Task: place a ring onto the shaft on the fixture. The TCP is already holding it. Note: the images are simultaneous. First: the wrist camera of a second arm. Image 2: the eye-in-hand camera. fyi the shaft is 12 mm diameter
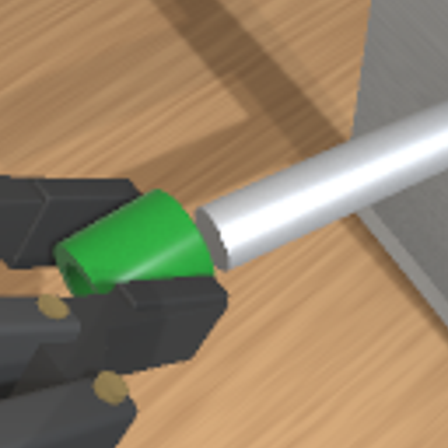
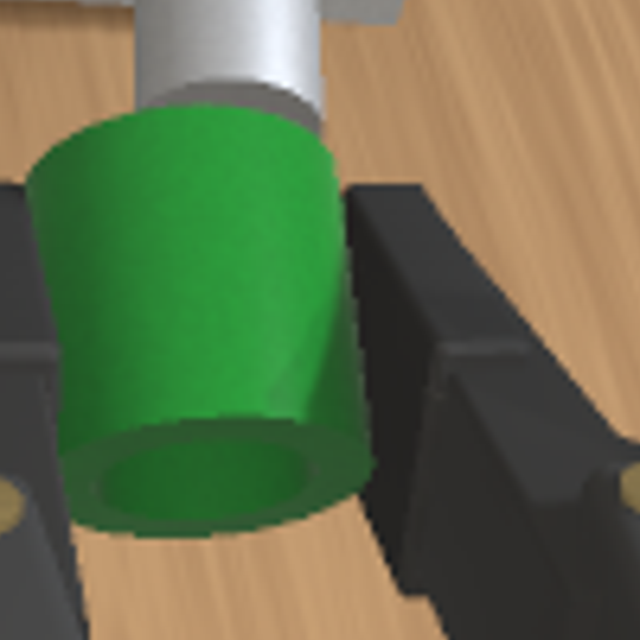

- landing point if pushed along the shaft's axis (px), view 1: (202,228)
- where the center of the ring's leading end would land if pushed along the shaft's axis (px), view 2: (179,132)
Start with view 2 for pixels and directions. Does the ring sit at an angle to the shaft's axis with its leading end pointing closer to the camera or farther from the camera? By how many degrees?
closer, 3°
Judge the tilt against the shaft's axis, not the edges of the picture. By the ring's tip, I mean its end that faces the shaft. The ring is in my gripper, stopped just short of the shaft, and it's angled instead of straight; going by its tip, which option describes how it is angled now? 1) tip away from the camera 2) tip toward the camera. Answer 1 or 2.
2
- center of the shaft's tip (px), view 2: (228,133)
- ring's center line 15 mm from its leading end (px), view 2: (199,408)
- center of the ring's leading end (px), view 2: (179,184)
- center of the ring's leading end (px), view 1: (182,237)
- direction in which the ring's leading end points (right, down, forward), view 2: [0.00, -0.89, 0.47]
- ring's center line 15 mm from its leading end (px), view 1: (108,281)
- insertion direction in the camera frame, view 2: [0.09, -0.86, 0.50]
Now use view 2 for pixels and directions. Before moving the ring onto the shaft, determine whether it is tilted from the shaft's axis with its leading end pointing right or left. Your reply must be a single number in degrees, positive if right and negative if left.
-5
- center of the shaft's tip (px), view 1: (211,240)
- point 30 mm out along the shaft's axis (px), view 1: (52,314)
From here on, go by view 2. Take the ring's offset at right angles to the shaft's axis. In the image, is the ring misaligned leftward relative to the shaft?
Yes
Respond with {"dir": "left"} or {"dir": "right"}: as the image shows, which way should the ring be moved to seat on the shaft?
{"dir": "right"}
